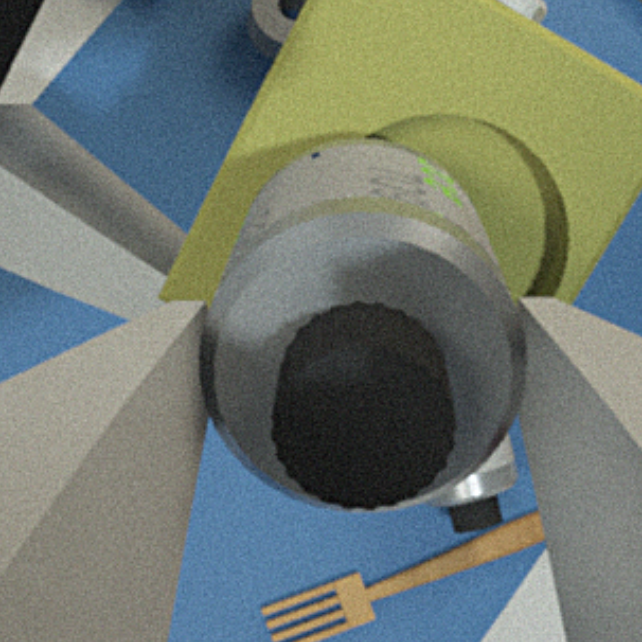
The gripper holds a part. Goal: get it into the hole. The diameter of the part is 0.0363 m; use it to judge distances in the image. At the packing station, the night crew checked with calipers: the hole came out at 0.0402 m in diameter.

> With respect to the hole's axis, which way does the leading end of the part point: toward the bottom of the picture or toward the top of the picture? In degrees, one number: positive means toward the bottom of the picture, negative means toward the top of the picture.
-2

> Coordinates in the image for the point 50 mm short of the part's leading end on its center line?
[363, 403]

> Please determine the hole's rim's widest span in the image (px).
259 px

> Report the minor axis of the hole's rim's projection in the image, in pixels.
249 px

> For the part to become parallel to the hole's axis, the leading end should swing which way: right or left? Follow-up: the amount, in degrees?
Right, 2°

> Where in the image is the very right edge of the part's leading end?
[469, 255]

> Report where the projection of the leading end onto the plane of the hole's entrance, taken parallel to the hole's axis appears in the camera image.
[362, 246]

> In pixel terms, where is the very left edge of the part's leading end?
[253, 257]

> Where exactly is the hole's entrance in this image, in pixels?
[440, 243]

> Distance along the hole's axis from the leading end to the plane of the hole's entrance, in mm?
Hard to tell when looking along the axis: roughly 2 to 19 mm. A look from the side would settle it.

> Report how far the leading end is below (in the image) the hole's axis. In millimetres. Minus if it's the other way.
0.5

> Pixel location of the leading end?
[361, 255]

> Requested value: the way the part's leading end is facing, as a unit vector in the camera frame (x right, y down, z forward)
[-0.02, -0.38, 0.93]

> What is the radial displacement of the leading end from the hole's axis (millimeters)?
11.9 mm
